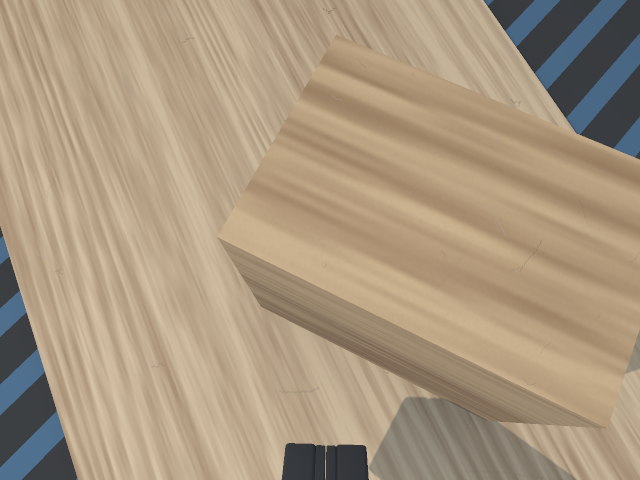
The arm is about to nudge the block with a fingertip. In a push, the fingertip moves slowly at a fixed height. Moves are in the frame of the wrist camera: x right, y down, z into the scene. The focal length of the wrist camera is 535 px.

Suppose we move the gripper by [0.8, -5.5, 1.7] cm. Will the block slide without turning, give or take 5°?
No

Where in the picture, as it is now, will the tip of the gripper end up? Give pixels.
[353, 248]

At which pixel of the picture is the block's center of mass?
[423, 258]

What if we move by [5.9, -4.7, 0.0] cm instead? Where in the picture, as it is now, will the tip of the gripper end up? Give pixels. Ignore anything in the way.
[568, 284]
